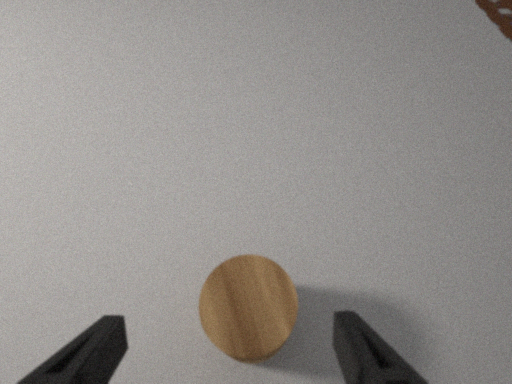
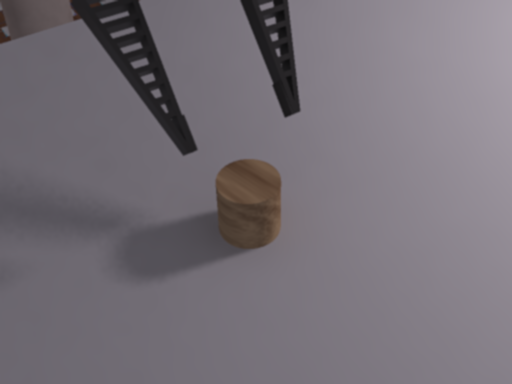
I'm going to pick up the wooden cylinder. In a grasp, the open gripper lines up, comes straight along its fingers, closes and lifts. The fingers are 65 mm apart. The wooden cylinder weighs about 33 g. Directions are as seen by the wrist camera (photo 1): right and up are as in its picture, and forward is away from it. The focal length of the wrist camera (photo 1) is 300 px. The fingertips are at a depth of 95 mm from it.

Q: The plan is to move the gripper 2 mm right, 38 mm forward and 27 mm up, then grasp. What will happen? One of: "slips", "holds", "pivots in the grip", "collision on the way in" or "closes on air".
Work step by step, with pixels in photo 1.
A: Open fingertips: (168, 231) and (315, 228)
Their height above the table: 50 mm
Way in: clear.
Between the pads: nothing. They close 6 mm to the side of it.
Answer: closes on air

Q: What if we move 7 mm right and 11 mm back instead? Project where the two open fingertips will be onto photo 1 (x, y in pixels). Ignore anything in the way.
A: (134, 350) and (368, 346)

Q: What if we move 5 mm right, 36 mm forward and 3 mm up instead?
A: (173, 285) and (322, 283)

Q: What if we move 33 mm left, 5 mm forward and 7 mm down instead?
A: (32, 345) and (228, 342)
